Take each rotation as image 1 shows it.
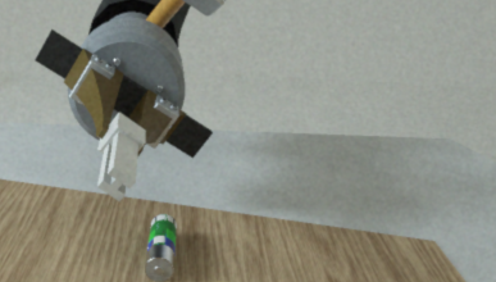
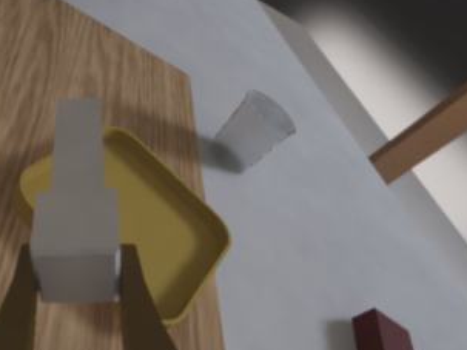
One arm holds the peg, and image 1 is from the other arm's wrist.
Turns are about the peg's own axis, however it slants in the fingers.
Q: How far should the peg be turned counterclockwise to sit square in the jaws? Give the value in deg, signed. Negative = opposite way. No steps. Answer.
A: +3.1
